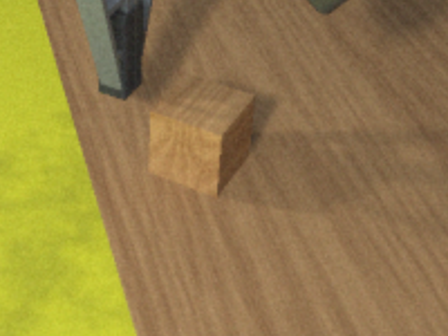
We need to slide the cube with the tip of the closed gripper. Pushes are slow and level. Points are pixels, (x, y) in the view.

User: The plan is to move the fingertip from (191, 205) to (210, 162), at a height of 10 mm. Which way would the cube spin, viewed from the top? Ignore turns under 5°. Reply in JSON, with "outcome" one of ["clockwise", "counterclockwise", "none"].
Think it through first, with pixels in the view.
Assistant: In the view, it goes mostly up.
The center of mass is at (201, 134). Projected to the push's height, it's at (201, 141).
The push's line passes right of the center of mass.
Pushing up, right of the center of mass, turns it counterclockwise.
Answer: {"outcome": "counterclockwise"}
